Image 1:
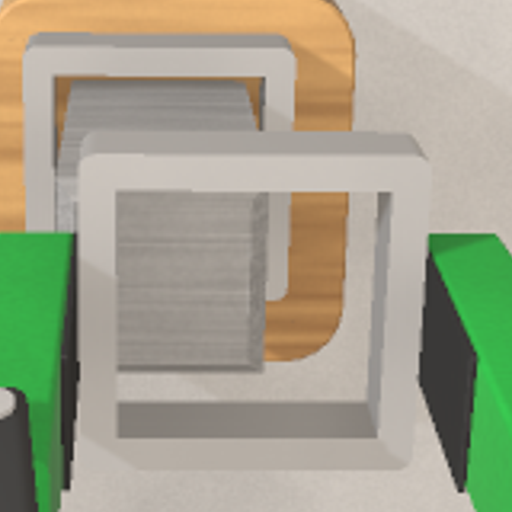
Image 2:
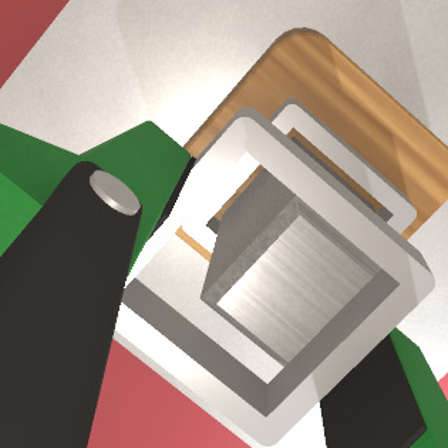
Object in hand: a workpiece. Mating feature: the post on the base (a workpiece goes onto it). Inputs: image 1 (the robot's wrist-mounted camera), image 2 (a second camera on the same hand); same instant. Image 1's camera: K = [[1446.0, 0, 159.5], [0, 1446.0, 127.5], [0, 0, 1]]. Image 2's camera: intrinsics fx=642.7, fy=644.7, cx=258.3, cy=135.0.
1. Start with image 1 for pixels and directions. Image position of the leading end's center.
[245, 286]
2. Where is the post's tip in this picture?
[161, 284]
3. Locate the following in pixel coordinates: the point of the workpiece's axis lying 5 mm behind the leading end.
[248, 305]
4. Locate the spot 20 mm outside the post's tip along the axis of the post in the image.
[164, 367]
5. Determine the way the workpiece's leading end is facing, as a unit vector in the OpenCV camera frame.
[-0.01, -0.29, 0.96]
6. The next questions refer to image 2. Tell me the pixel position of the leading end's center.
[258, 266]
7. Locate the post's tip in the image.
[304, 299]
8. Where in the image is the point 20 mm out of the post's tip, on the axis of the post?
[310, 375]
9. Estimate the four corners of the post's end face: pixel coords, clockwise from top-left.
[299, 215], [394, 295], [309, 379], [216, 303]
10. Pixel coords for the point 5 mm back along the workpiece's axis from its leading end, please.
[257, 281]
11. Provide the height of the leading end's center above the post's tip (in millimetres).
1.0 mm
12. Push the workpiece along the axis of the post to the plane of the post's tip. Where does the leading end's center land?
[259, 263]
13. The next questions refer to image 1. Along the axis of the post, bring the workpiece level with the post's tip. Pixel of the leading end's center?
[244, 282]
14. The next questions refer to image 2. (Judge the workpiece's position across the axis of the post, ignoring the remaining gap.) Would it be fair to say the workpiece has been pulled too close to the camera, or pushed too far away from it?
pulled
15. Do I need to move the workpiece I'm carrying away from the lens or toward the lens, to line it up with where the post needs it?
I need to move it away from the lens.
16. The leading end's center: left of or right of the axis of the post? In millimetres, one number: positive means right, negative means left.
-6.9
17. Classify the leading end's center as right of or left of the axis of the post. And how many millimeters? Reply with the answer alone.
Left, 6.9 mm
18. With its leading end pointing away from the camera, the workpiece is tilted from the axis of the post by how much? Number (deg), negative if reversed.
0
